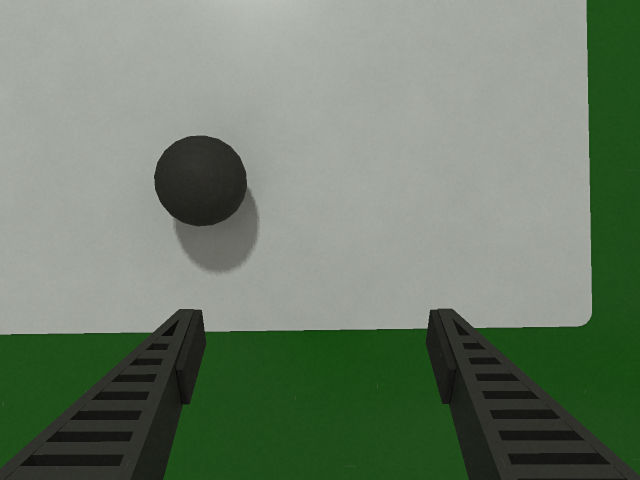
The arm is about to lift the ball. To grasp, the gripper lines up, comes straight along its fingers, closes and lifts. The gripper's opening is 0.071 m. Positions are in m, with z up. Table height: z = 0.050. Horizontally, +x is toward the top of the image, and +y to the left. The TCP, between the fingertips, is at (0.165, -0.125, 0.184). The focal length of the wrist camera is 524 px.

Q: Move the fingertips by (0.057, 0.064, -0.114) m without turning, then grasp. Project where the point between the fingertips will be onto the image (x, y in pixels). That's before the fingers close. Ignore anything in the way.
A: (196, 187)

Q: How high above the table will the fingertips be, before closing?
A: 0.021 m

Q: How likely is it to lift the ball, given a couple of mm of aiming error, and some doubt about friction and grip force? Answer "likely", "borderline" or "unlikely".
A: likely

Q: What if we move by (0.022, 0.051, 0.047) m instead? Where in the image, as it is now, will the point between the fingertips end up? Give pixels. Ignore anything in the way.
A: (91, 261)
